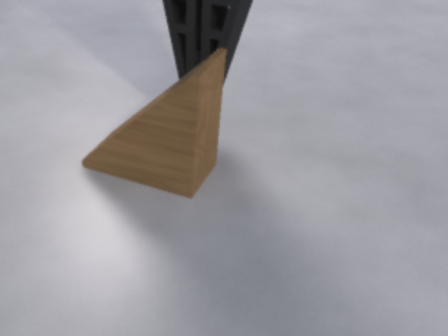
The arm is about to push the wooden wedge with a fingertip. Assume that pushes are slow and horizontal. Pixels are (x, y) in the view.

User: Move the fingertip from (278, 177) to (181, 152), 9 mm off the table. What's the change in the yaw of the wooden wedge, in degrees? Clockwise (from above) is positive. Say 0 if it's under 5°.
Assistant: 0
